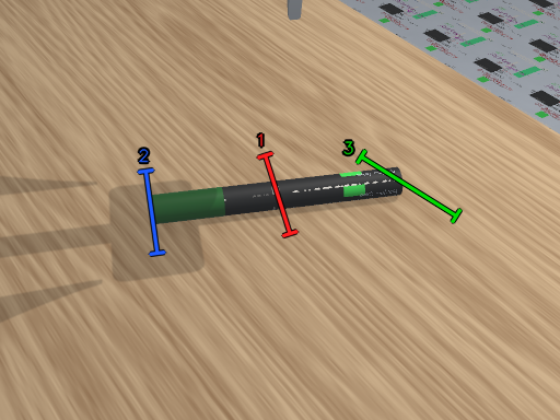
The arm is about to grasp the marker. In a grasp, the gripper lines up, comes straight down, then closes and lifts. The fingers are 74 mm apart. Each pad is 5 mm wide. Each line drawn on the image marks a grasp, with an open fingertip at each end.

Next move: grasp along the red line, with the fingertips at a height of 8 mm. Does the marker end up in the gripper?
Yes
